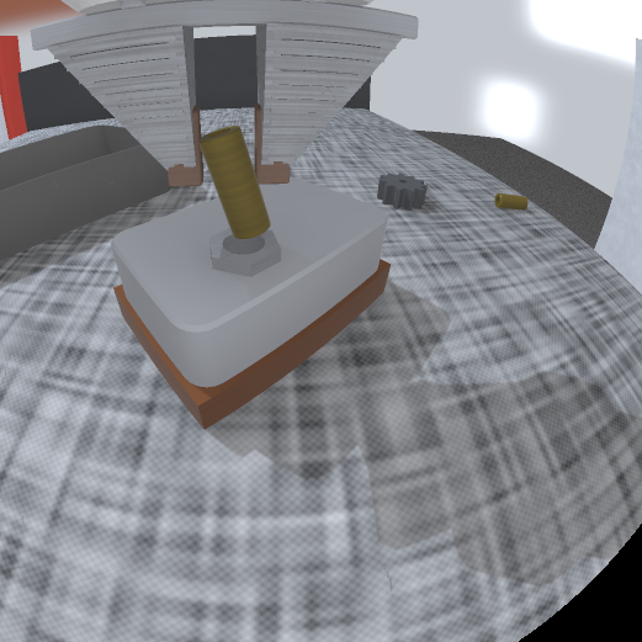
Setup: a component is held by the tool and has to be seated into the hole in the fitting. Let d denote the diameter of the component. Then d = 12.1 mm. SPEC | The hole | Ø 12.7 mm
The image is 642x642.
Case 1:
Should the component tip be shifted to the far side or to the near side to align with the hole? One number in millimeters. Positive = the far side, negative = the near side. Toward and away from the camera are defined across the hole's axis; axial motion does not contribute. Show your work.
Tip at (251, 227), hole at (243, 242)
Gap along the axis ≈ 3.0 mm
Pushed straight in, it lands at (251, 236)
Its miss has a component of 6.1 px to the far side
Scale that way ≈ 1.69 px/mm
Offset = 6.1 / 1.69 = 3.6 mm
Final answer: -3.6
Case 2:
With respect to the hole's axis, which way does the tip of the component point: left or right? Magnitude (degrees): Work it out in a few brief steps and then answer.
Tip at (251, 227)
30 mm back along its center line: (219, 134)
If it were straight, that would be at (248, 129)
The difference has a component of 29.3 px left
At about 3.72 px/mm, that's 29.3 / 3.72 = 7.9 mm
Its top leans asin(7.9 / 30) = 15° that way, so its tip points right
Final answer: 15 degrees right
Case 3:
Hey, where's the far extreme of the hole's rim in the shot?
(243, 232)
